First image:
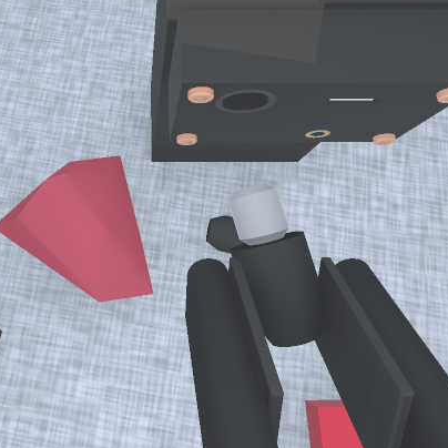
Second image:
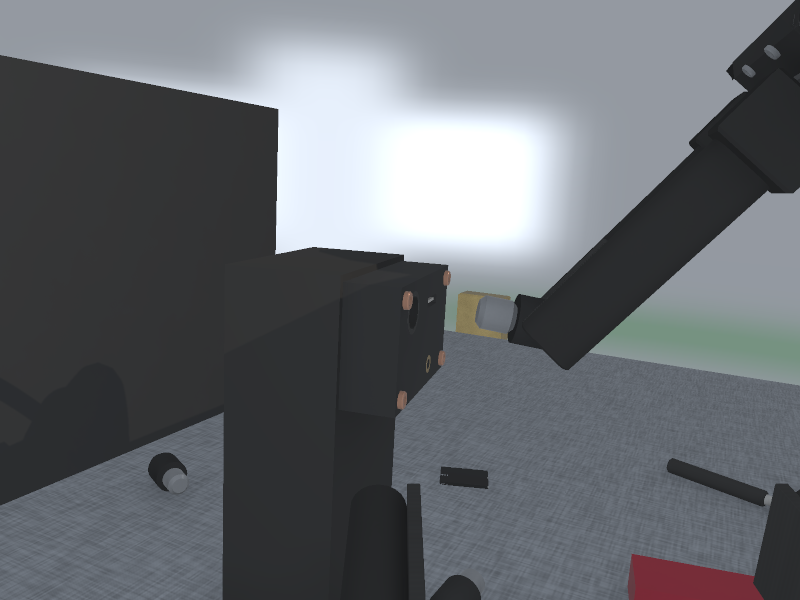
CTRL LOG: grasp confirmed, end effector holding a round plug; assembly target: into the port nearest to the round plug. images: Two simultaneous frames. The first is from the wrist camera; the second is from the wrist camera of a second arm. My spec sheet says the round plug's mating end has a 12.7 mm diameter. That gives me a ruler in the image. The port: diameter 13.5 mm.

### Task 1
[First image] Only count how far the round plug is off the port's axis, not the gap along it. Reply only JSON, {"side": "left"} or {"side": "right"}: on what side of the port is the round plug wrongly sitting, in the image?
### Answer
{"side": "left"}

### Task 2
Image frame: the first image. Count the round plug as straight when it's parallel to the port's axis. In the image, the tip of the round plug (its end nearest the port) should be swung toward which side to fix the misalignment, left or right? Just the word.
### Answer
right

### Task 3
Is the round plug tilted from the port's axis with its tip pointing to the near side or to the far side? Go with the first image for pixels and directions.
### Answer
near side

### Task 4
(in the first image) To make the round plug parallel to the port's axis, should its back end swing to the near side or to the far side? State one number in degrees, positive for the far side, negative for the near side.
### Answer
-12

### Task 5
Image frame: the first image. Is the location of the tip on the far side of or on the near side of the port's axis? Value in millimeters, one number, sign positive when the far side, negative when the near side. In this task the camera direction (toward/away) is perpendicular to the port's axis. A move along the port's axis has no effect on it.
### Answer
-4.0

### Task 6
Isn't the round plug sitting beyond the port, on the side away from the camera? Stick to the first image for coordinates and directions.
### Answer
No
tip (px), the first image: x=249, y=186
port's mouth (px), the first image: x=245, y=101
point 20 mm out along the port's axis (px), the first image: x=251, y=170
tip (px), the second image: x=477, y=310
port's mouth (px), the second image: x=413, y=312
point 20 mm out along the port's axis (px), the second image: x=464, y=318
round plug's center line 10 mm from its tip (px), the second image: x=503, y=316
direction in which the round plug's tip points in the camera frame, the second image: [-0.98, -0.20, -0.01]
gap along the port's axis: 25.2 mm
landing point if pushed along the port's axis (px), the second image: x=413, y=303
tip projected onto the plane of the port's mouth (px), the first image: x=242, y=96

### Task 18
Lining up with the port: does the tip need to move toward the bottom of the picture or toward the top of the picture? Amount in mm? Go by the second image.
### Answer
down, 3.4 mm

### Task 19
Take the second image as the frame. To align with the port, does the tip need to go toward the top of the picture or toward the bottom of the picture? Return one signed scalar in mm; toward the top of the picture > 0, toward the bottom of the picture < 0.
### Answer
-3.4
